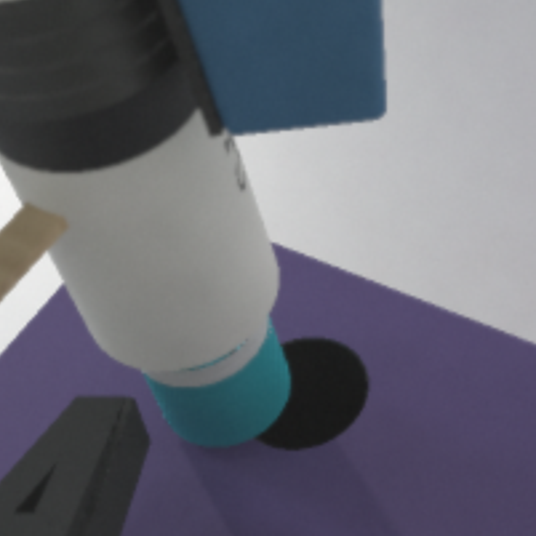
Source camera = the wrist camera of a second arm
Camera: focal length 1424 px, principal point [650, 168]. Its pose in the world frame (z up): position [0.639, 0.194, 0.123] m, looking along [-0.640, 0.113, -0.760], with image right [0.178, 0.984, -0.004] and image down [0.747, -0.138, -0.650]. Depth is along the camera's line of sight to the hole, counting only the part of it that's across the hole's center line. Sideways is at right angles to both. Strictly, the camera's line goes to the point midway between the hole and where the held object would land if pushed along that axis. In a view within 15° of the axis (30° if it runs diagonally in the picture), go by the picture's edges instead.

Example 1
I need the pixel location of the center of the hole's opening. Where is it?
[303, 391]

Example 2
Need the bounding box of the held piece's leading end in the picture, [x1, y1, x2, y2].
[167, 344, 288, 447]

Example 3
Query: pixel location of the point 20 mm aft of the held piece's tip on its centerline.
[166, 252]

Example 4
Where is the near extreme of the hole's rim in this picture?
[323, 441]

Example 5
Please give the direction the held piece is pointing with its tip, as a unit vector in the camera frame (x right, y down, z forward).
[0.00, 0.65, 0.76]

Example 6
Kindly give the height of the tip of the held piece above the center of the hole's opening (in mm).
0.9 mm

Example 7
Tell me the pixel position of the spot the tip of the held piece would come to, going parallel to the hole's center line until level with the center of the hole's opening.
[230, 399]

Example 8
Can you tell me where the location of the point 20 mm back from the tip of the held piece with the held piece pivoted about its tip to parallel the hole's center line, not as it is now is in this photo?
[166, 252]

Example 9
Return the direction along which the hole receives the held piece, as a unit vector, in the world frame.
[0.00, 0.00, -1.00]

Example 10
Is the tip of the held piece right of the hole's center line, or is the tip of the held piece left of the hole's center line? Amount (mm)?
Left, 5.7 mm

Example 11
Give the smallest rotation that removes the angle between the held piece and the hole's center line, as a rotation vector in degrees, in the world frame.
[0, 0, 0]

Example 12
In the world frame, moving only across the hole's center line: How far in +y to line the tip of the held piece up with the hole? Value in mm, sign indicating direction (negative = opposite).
6.1

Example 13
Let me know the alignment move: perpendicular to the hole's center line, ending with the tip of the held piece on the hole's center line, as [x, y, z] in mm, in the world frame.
[0.3, 6.1, 0.0]
